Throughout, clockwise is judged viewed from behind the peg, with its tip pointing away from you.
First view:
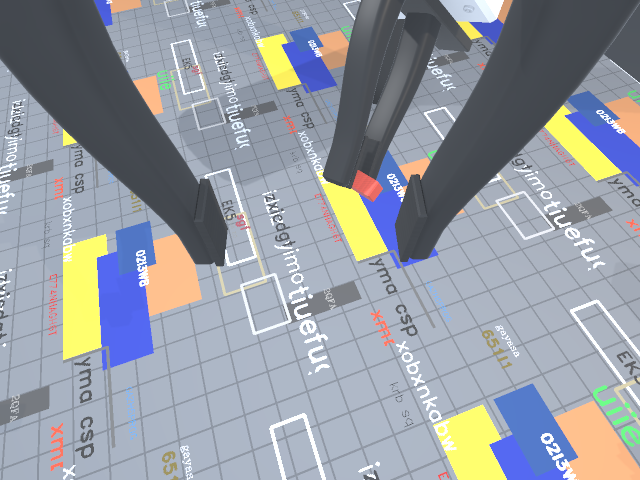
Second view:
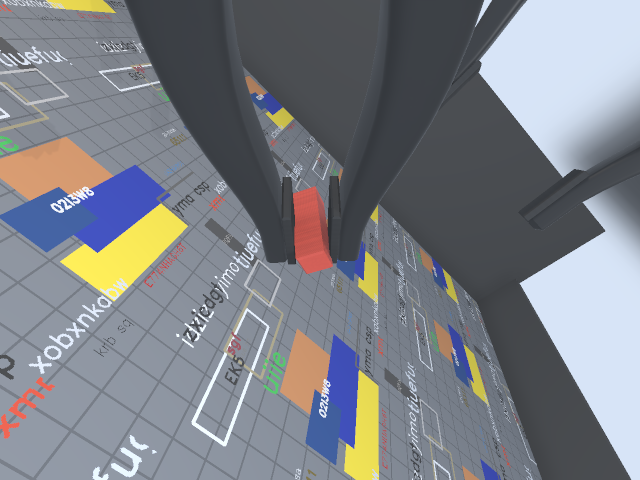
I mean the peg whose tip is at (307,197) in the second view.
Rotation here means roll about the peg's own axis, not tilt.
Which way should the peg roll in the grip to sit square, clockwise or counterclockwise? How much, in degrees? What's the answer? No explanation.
clockwise, 19°
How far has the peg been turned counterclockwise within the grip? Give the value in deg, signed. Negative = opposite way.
19
